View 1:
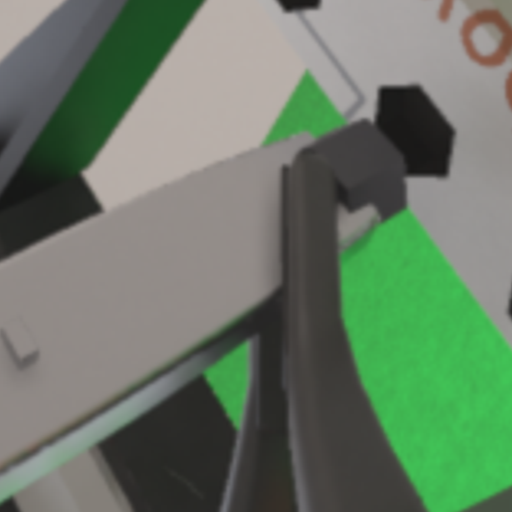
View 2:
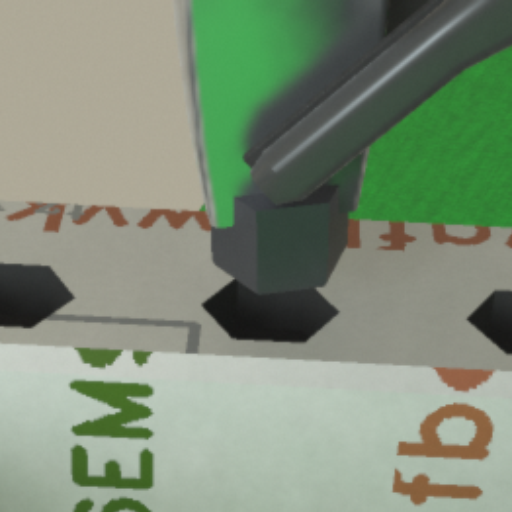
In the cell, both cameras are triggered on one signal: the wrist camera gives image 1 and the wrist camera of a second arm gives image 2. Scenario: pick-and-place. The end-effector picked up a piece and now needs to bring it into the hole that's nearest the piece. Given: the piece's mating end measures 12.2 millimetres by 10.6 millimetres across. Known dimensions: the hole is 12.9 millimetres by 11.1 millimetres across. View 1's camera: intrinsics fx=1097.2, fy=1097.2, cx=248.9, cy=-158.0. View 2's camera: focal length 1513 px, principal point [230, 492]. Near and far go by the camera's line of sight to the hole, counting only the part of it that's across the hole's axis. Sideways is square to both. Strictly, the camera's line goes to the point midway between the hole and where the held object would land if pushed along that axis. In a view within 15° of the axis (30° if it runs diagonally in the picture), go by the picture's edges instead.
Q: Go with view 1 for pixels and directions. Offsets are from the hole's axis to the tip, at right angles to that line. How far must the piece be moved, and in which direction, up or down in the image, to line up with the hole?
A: 0.8 mm up
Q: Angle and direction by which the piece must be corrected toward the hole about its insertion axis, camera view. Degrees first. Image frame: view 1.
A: 13° clockwise
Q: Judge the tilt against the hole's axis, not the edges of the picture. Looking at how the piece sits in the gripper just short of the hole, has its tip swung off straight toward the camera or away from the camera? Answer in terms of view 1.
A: Its tip has swung 6° toward the camera.
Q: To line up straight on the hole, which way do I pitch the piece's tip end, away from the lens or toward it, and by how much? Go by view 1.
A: Away from the lens, 6°
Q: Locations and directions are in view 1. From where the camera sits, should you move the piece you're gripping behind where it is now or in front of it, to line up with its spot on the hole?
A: In front
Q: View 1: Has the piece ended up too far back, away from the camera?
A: Yes
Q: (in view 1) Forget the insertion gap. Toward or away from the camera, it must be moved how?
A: Toward the camera
